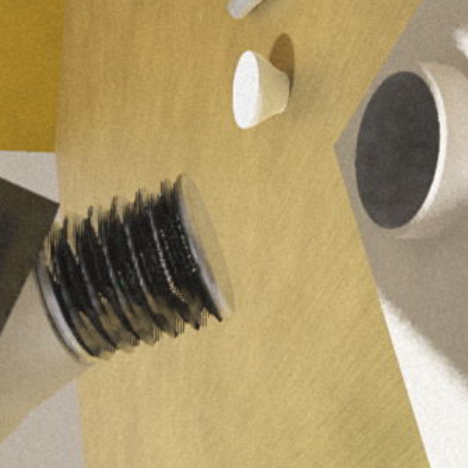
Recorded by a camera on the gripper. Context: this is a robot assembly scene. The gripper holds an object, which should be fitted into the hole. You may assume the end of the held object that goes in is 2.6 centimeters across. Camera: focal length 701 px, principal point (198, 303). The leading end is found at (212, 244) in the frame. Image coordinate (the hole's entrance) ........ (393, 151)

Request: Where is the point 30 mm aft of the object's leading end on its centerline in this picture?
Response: (45, 301)

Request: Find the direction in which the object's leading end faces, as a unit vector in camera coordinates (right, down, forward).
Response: [0.94, -0.31, -0.16]

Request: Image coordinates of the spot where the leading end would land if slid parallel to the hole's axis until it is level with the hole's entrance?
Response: (391, 244)

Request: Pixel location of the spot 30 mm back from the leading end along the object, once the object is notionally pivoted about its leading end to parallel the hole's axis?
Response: (22, 244)

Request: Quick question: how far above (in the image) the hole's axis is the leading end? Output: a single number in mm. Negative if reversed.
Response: -16.1

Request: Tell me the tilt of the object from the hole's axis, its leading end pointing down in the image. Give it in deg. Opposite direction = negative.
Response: -20

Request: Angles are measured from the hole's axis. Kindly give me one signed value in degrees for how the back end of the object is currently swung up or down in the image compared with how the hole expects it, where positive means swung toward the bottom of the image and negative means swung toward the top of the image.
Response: +20°

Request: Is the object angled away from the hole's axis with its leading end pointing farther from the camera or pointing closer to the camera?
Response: Closer
